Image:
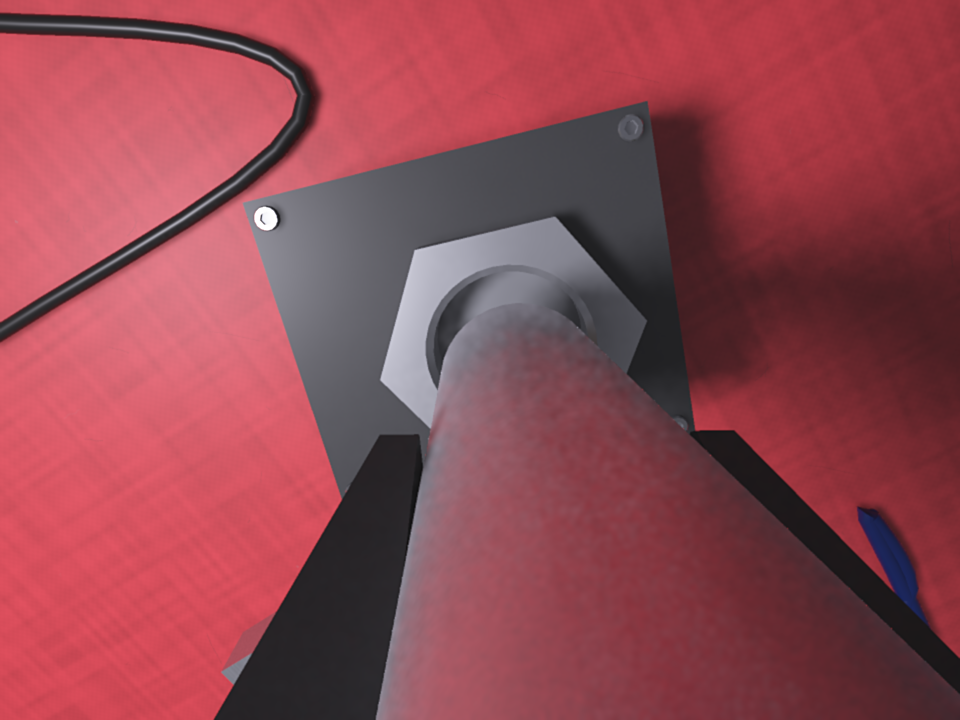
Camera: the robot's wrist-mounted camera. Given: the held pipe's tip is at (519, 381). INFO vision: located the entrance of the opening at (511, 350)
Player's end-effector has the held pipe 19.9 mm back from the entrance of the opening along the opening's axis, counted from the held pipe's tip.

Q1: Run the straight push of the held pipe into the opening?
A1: Not yet. Tilt the held pipe's back end 2 degrees left and 3 degrees away from the camera, pivoting on its tip. Shift the held pipe 2 mm towards the camera. Then push it straight in.
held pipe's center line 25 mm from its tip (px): (530, 414)
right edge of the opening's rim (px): (589, 339)
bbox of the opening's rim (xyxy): [433, 272, 589, 423]
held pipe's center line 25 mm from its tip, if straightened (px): (525, 421)
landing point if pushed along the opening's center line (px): (515, 358)
